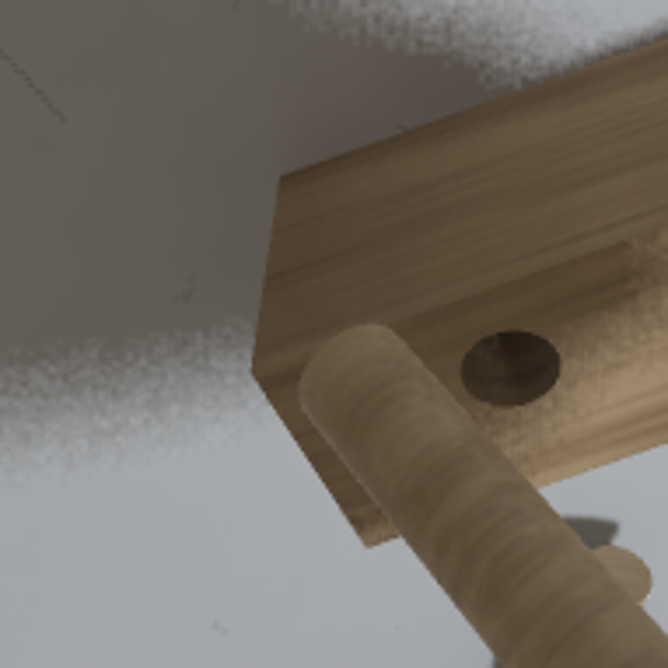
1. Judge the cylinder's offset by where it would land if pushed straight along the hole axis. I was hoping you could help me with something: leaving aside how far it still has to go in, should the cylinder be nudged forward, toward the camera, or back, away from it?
back
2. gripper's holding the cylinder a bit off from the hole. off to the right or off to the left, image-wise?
to the left
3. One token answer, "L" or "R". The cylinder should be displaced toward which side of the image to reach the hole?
R
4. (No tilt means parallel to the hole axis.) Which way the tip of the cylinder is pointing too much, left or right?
It points too much to the left.
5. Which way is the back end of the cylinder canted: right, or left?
It's canted right.
